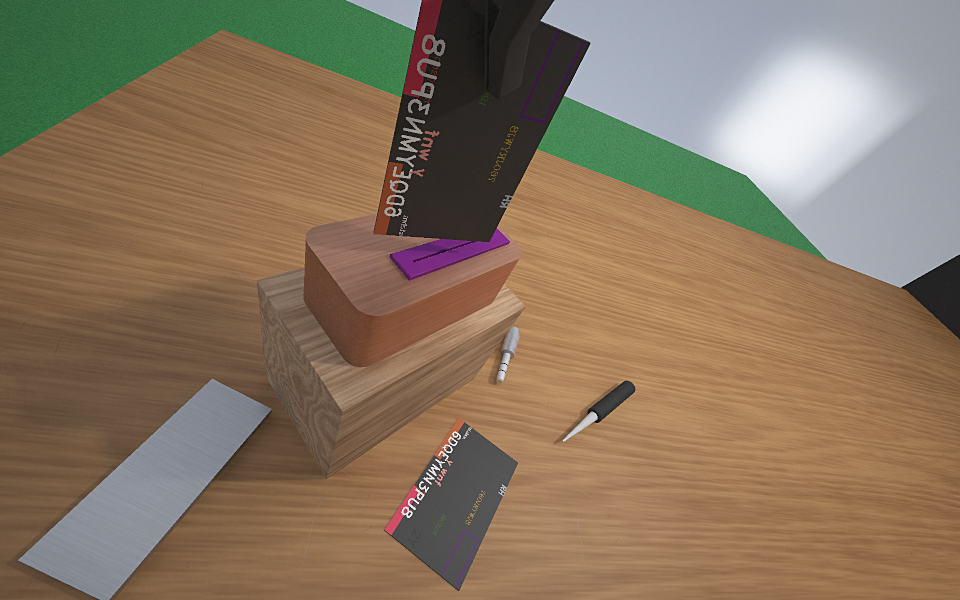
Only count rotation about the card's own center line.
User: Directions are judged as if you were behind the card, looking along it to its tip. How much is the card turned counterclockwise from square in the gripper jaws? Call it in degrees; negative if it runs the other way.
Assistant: -24.4

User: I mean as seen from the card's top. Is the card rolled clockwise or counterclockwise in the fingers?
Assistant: clockwise

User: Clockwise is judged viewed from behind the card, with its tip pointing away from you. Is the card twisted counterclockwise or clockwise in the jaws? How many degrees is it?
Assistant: clockwise, 24.4°

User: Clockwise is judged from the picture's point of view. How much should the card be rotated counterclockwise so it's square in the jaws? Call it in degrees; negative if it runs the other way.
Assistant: 24.4
